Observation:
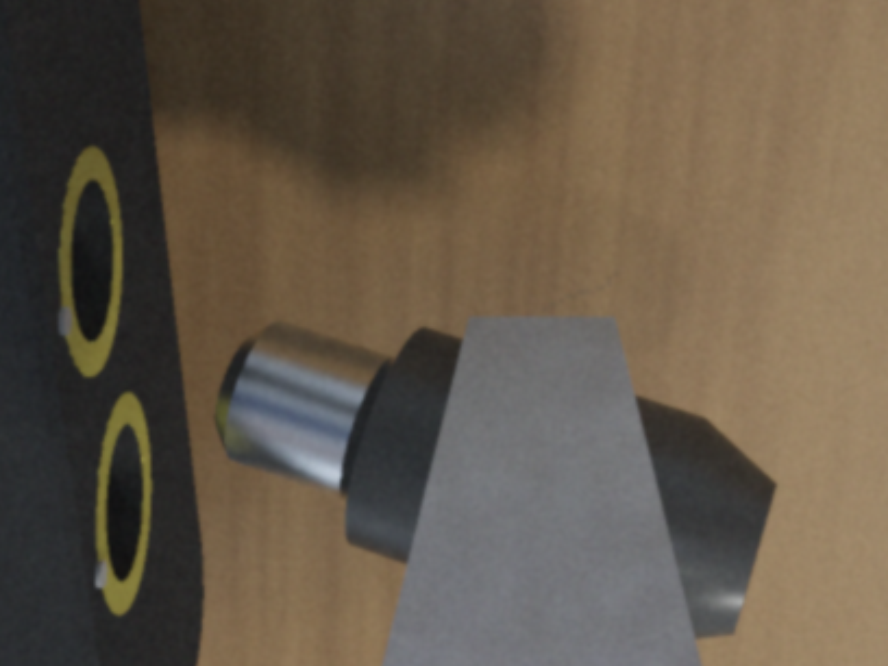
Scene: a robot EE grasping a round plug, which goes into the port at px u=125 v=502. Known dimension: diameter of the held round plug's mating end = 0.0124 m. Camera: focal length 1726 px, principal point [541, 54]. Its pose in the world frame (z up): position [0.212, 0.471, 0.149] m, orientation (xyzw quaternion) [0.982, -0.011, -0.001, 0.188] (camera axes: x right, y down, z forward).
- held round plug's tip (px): [238, 383]
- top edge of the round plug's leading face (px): [255, 334]
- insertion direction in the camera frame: [-1.00, 0.02, 0.01]
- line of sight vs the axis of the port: 76 degrees
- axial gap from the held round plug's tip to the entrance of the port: 0.009 m
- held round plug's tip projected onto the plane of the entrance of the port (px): [137, 385]
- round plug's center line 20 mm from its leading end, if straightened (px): [473, 378]
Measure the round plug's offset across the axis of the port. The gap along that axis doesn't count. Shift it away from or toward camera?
Toward
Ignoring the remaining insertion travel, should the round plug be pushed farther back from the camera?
No.
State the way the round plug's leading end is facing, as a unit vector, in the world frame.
[-0.94, 0.20, -0.29]
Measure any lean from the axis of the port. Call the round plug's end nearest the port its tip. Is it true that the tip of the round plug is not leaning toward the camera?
Yes
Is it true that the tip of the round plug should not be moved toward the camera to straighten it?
No
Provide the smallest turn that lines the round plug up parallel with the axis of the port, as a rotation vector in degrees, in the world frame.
[0, 17, 11]
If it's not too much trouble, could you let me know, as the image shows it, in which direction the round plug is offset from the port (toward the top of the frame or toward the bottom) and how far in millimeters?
Toward the top of the frame, 9 mm
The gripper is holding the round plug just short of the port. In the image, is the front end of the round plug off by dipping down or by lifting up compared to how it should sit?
up
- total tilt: 20 degrees
